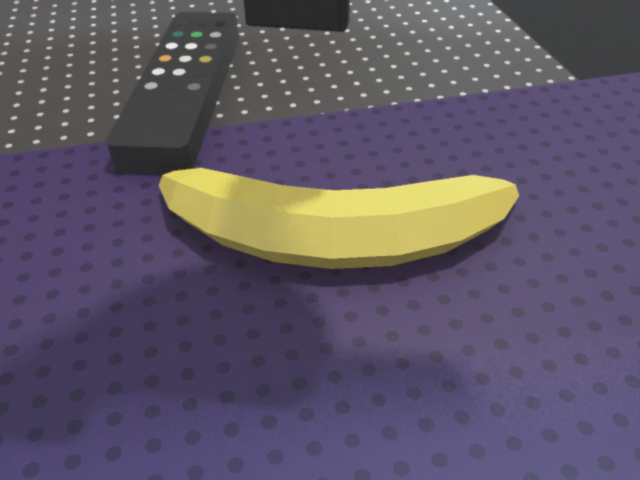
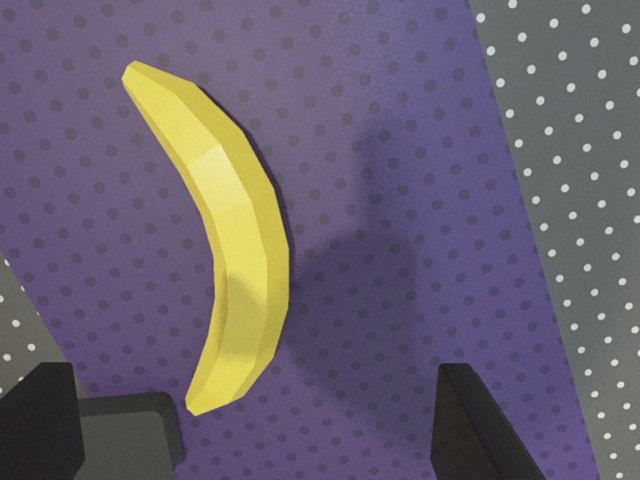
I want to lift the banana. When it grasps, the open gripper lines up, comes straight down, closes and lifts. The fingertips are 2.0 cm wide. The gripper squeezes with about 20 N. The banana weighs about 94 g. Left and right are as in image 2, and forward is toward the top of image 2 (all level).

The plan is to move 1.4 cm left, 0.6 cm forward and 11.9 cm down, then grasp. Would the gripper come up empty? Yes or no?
No

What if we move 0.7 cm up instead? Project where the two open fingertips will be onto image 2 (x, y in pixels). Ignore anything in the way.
(62, 433) and (443, 433)

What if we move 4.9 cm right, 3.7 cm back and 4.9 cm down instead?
(317, 416) and (534, 416)

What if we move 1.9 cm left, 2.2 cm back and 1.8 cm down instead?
(50, 446) and (335, 446)

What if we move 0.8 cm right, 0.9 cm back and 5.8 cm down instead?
(193, 325) and (410, 326)

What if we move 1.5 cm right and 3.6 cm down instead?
(198, 331) and (454, 332)

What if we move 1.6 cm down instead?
(113, 370) and (416, 371)
